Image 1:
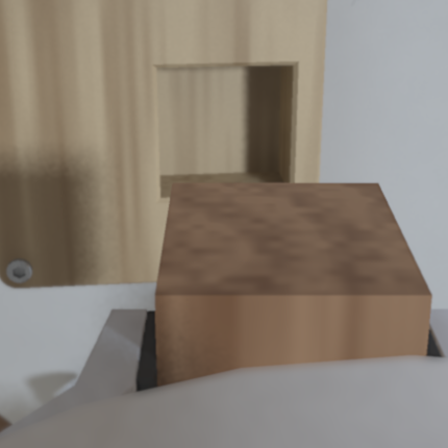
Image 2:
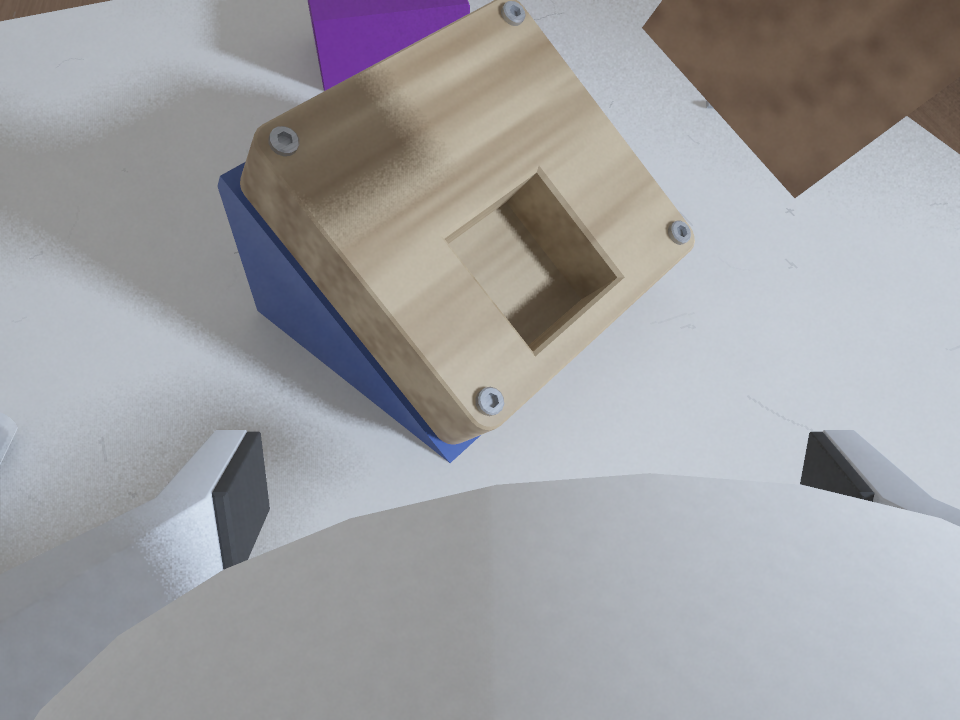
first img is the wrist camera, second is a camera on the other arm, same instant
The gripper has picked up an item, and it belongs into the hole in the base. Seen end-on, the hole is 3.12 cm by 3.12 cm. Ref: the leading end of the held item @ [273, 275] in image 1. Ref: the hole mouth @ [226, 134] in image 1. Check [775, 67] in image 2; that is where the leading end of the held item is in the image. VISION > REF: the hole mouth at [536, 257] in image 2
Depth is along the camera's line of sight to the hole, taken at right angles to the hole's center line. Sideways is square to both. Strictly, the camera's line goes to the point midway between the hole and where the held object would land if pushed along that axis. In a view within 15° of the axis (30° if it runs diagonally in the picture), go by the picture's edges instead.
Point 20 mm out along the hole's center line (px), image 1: [236, 160]
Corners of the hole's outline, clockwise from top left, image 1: [156, 68], [294, 65], [290, 194], [160, 199]
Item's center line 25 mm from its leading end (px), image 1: [283, 360]
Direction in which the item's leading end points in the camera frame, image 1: [0.00, -0.39, 0.92]
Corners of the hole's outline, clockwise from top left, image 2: [445, 236], [538, 170], [619, 276], [535, 350]
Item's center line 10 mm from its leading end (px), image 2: [826, 17]
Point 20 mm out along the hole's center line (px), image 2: [583, 221]
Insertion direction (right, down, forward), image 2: [-0.41, 0.25, 0.88]
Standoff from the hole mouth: 74.4 mm
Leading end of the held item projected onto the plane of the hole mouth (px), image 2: [532, 256]
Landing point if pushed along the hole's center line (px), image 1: [222, 137]
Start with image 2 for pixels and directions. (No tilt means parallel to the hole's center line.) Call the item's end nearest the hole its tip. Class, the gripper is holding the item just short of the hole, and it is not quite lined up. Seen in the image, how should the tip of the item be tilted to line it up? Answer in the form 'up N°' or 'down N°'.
up 6°
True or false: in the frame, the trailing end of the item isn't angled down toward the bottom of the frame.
True
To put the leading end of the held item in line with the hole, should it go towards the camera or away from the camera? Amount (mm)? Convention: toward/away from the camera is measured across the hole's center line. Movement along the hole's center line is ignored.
Away, 0.9 mm
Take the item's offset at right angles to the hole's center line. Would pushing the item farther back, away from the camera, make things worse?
No
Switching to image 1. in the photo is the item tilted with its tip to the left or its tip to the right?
right
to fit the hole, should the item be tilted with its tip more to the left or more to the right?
left
